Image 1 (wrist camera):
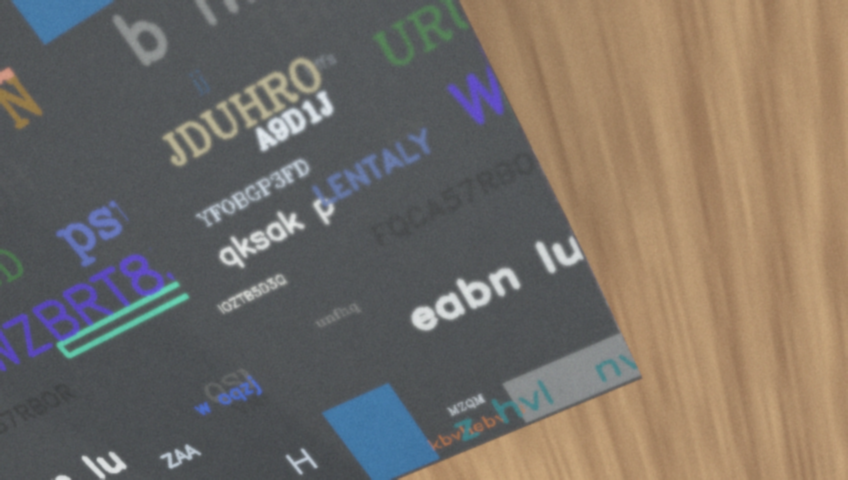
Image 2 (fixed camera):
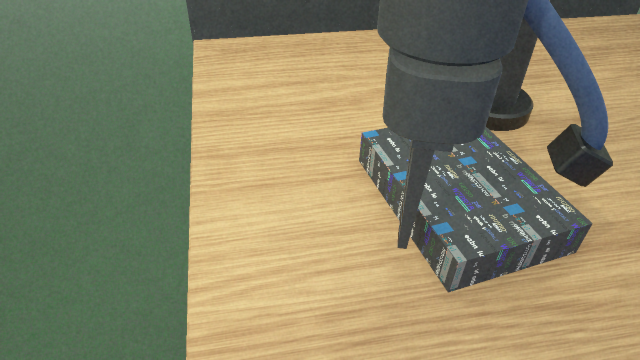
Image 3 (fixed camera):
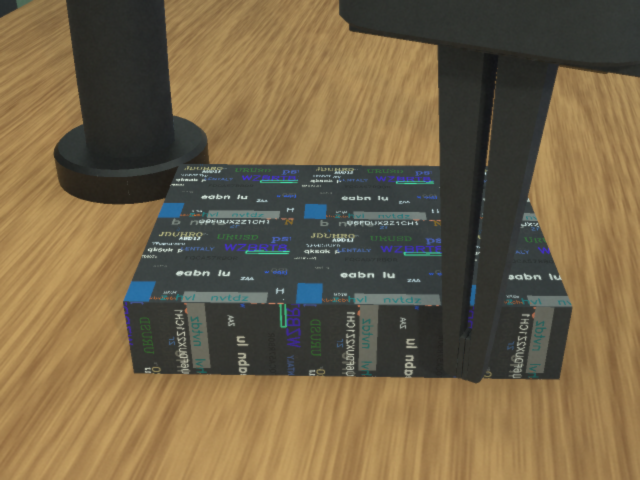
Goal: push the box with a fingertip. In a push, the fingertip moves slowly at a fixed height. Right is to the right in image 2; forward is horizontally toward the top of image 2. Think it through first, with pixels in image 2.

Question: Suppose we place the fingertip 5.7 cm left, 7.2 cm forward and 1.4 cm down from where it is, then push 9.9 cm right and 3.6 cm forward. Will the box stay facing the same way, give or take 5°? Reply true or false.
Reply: Center of mass: (460, 188)
Path: (328, 194) to (428, 171)
Looking along the push, its line passes 4.3 cm left of the center of mass.
Pushing on the left turns it clockwise.
Answer: false
